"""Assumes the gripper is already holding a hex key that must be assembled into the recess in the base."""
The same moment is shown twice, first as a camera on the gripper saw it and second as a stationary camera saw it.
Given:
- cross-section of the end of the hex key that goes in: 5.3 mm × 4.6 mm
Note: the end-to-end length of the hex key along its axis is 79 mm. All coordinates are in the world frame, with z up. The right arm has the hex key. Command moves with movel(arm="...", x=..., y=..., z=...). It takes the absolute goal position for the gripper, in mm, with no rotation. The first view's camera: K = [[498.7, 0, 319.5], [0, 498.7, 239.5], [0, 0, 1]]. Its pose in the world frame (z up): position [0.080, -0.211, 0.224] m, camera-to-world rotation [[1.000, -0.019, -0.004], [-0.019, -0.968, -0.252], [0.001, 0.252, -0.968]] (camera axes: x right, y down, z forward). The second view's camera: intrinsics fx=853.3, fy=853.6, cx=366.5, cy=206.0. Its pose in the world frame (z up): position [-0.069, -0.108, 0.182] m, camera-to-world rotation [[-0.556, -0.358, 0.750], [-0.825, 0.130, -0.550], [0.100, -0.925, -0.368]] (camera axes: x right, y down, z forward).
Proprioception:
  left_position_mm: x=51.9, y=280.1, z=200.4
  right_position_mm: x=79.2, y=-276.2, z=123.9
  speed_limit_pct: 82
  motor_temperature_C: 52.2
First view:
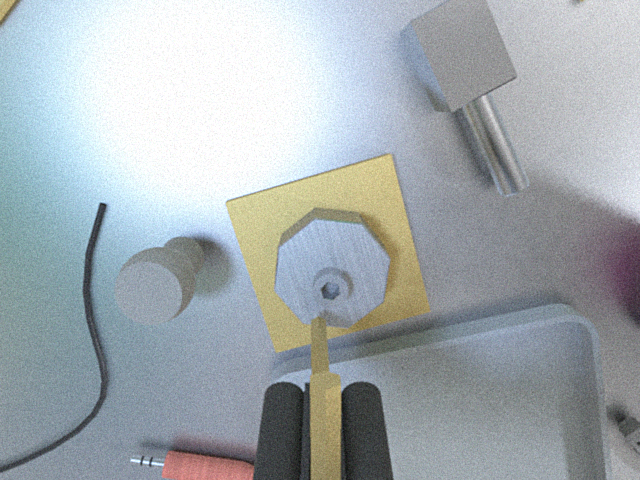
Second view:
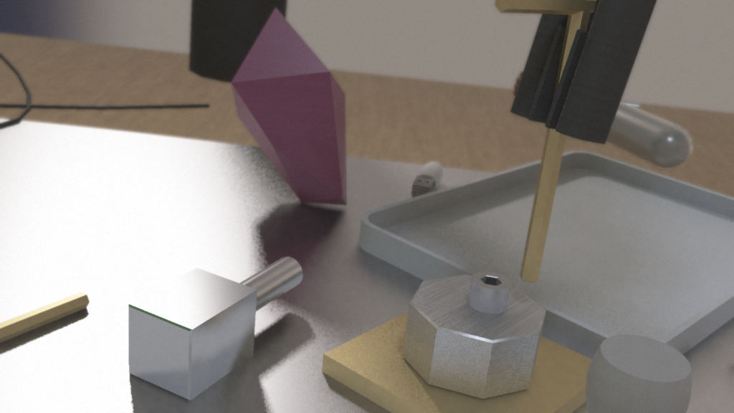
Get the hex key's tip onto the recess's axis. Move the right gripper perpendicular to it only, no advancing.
movel(arm="right", x=83.1, y=-265.7, z=123.9)
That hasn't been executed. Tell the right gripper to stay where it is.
movel(arm="right", x=79.2, y=-276.2, z=123.9)
